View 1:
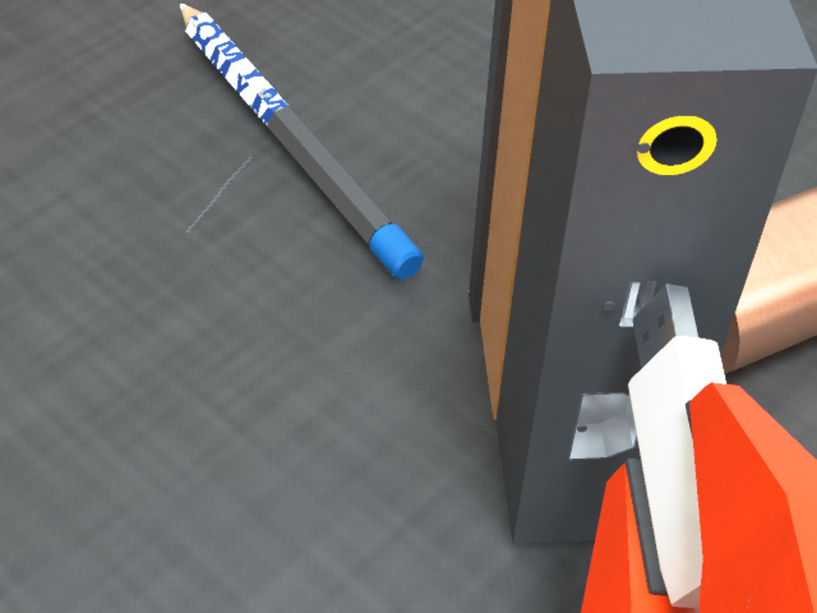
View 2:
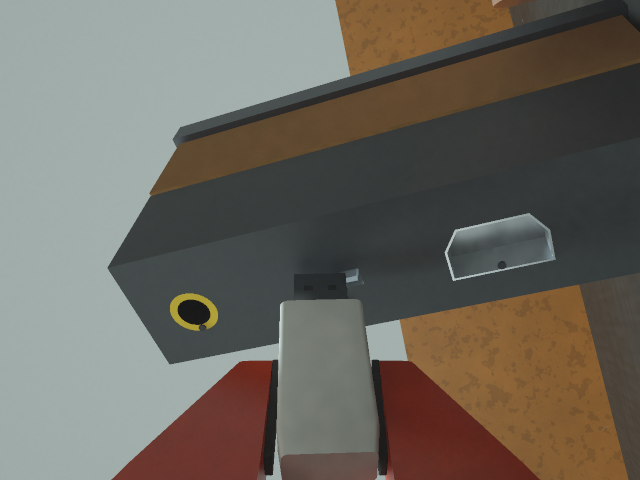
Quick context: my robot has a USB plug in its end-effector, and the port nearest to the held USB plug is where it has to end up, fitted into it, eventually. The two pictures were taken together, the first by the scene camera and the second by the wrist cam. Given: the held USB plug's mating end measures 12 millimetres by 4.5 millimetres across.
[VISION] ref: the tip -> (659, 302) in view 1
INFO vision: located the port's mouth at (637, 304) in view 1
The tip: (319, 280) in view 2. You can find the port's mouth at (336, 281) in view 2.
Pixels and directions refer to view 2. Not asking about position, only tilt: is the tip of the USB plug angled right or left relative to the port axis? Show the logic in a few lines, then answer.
Tip at (319, 280)
50 mm back along its center line: (329, 457)
If it were straight, that would be at (291, 464)
The difference has a component of 36.5 px right
At about 5.95 px/mm, that's 36.5 / 5.95 = 6.1 mm
Its back end leans asin(6.1 / 50) = 7° that way, so its tip points left
So: Left

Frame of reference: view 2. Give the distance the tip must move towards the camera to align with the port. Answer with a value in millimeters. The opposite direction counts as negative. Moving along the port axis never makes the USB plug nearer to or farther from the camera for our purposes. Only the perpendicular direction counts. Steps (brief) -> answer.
View 2: tip at (319, 280), port at (336, 281)
View 1: tip at (659, 302), port at (637, 304)
Let g be the gap along the axis, d the offset away from view 2's camera, and s the offset to the right in view 2
s ≈ -3.9 mm
In view 2 it looks 0.3 mm out along the axis: 0.62 g + 0.78 d + 0.02 s = 0.3
In view 1 it looks 0.6 mm out along the axis: 0.78 g - 0.42 d + 0.46 s = 0.6
Solving: g = 2.3 mm, d = -1.4 mm
So: -1.4

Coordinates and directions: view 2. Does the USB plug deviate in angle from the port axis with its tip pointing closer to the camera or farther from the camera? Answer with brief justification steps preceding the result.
Tip at (319, 280)
50 mm back along its center line: (329, 457)
If it were straight, that would be at (291, 464)
The difference has a component of 10.0 px closer to the camera
At about 3.71 px/mm, that's 10.0 / 3.71 = 2.7 mm
Its back end leans asin(2.7 / 50) = 3° that way, so its tip points farther from the camera
So: Farther

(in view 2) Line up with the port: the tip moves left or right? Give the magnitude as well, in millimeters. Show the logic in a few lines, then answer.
Tip at (319, 280), port at (336, 281)
Gap along the axis ≈ 2.4 mm
Pushed straight in, it lands at (320, 274)
Its miss has a component of 16.5 px left
Scale that way ≈ 4.25 px/mm
Offset = 16.5 / 4.25 = 3.9 mm
So: Right, 3.9 mm

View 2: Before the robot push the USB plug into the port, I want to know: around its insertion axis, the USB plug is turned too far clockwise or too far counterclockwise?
Too far clockwise
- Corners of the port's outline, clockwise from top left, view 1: (629, 281), (657, 280), (645, 325), (619, 326)
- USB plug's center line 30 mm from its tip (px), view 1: (690, 458)
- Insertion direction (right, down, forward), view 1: [-0.07, -0.76, 0.64]
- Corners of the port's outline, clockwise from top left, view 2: (308, 279), (358, 268), (364, 283), (315, 294)
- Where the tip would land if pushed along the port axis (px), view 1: (656, 292)

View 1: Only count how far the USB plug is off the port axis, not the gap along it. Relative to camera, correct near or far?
Far

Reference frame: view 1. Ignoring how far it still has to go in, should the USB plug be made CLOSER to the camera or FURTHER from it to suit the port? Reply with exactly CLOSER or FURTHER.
FURTHER
